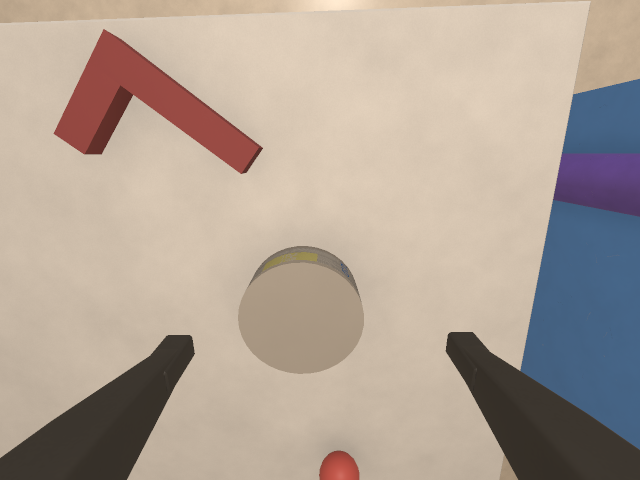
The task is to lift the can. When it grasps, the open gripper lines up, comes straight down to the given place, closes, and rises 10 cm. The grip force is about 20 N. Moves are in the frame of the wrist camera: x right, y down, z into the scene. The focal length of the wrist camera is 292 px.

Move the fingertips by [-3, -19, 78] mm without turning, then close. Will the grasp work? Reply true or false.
false
